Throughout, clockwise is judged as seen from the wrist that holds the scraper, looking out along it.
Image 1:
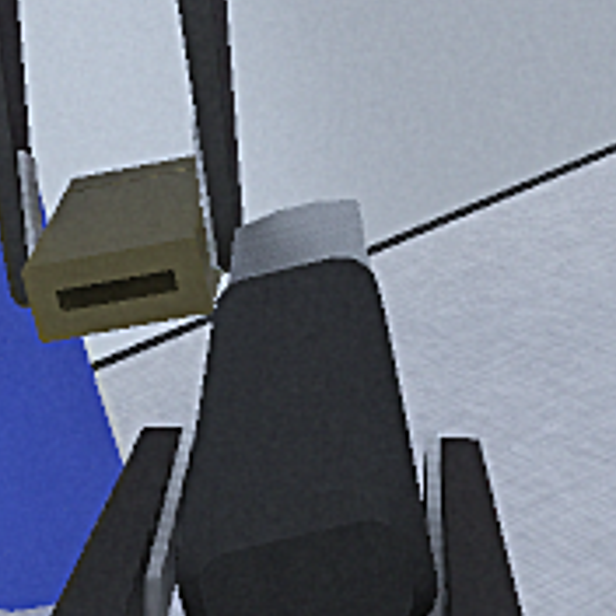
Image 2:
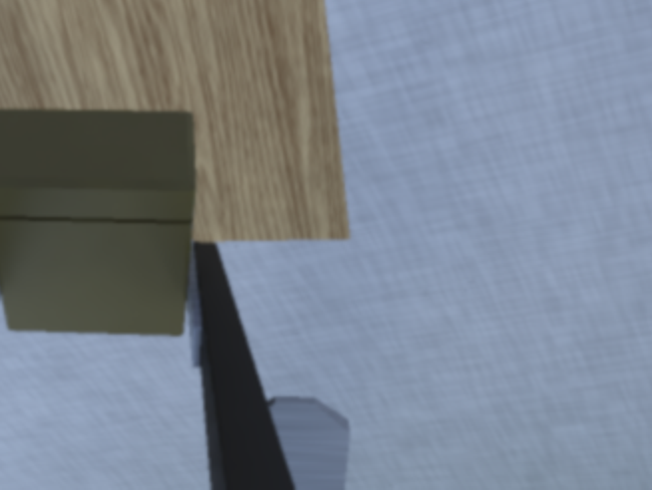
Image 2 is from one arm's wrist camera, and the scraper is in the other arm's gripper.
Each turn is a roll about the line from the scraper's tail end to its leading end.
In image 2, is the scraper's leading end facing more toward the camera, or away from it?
Toward

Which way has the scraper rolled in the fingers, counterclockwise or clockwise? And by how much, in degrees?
Counterclockwise, 15 degrees
